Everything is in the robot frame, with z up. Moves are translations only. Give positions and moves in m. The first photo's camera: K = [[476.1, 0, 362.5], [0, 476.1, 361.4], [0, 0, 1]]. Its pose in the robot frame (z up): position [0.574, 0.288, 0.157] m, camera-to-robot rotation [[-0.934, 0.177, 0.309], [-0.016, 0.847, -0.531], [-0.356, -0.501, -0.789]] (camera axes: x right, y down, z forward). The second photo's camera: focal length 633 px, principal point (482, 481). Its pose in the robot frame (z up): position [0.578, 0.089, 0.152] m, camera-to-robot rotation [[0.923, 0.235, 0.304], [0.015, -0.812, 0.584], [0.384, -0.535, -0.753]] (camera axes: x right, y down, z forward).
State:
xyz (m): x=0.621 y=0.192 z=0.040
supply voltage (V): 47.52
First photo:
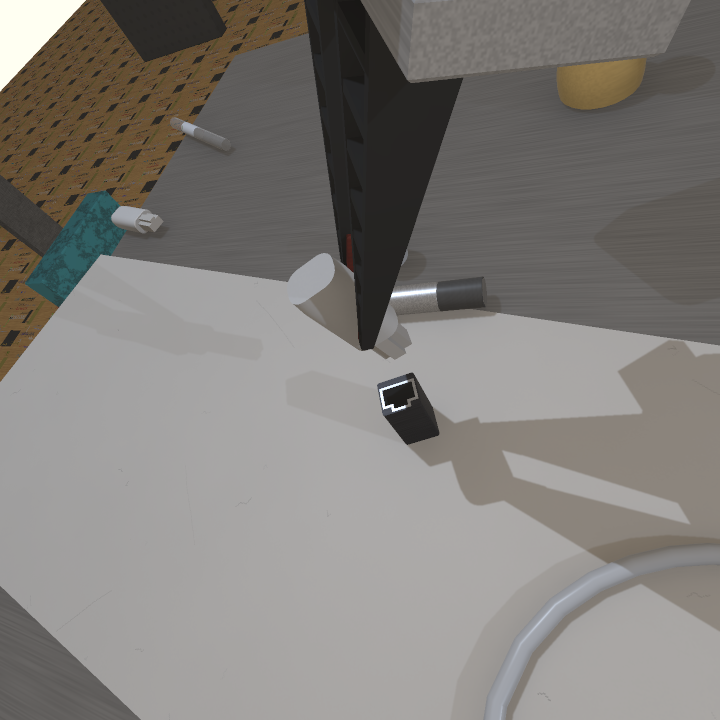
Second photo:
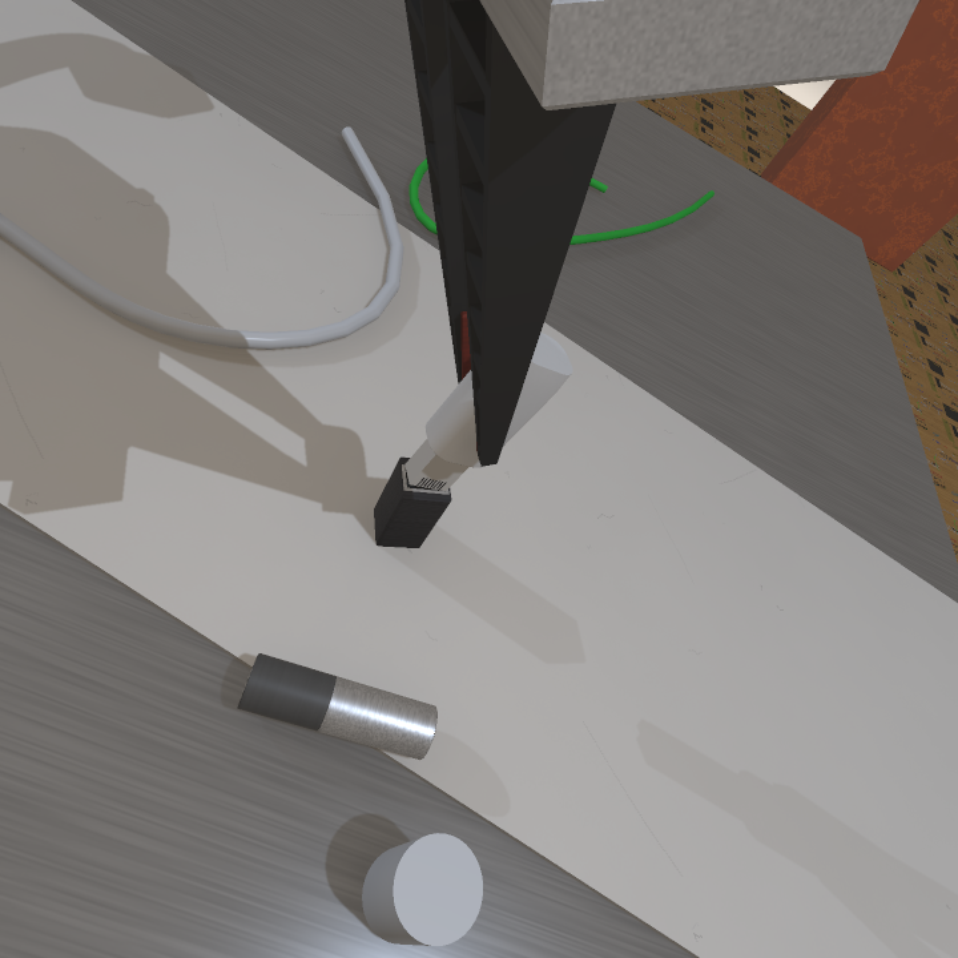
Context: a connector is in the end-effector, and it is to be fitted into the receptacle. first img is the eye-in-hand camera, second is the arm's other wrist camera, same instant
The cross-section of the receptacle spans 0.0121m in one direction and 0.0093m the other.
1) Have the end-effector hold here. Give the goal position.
x=0.621 y=0.192 z=0.040
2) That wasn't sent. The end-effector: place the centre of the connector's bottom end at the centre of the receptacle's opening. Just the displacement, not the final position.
x=0.005 y=0.011 z=-0.016
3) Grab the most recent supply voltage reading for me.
47.52 V
